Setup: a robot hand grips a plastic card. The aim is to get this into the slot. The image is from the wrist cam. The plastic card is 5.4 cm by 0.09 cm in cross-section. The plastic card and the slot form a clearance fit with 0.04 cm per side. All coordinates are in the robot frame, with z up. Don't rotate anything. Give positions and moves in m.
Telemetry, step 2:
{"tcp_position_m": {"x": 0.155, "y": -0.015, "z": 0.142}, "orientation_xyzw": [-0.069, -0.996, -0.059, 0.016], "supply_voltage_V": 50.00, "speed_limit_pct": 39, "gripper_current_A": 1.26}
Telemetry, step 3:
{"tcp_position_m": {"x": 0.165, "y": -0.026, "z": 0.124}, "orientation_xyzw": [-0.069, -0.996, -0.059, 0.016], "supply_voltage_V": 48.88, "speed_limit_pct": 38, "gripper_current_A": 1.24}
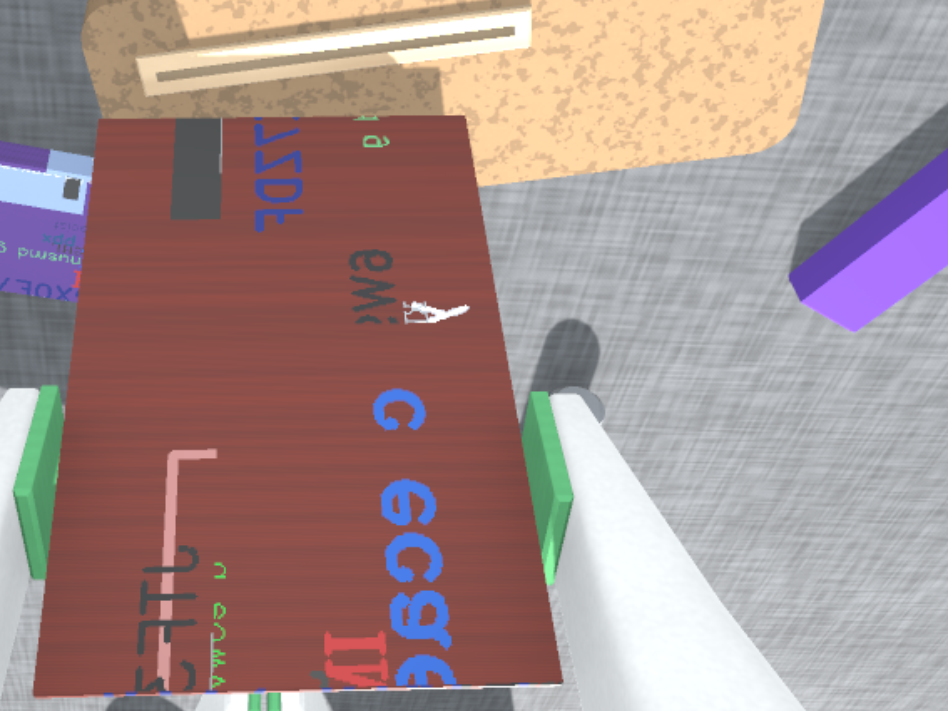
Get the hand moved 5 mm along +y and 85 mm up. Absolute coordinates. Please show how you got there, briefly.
Now at {"x": 0.165, "y": -0.026, "z": 0.124}
Move by {"x": 0.000, "y": 0.005, "z": 0.085}
x: 0.165 + 0.000 = 0.165
y: -0.026 + 0.005 = -0.021
z: 0.124 + 0.085 = 0.209
So: {"x": 0.165, "y": -0.021, "z": 0.209}
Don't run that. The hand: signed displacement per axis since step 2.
{"x": 0.010, "y": -0.011, "z": -0.018}
